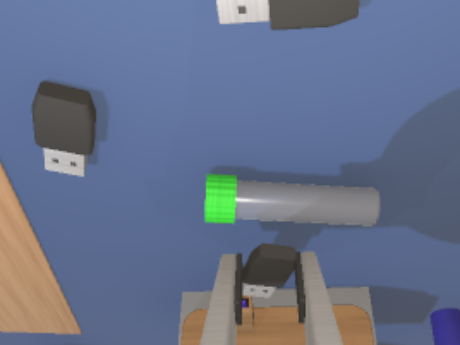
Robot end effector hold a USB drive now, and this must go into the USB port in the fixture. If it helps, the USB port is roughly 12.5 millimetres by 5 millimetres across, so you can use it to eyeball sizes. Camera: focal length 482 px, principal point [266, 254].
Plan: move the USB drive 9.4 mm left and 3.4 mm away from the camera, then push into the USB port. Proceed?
Not yet. Tilt the USB drive's tail end 16° left and 3° away from the camera, pivoting on its leading end. Then make that move, and guide it straight in.
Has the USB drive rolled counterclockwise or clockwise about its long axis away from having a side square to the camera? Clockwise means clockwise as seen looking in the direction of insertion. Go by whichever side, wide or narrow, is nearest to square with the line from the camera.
Counterclockwise
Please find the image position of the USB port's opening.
[234, 302]
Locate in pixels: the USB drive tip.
[255, 291]
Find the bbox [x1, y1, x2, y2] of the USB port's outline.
[219, 297, 248, 308]
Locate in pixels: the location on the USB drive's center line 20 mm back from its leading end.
[268, 268]
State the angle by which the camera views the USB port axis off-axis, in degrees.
26
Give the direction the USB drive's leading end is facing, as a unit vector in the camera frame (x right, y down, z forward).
[-0.26, 0.50, 0.83]
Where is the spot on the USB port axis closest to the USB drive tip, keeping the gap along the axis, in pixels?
[231, 287]
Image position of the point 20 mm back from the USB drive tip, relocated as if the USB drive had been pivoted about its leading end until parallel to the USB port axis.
[253, 267]
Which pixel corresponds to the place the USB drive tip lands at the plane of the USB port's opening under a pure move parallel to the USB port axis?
[256, 307]
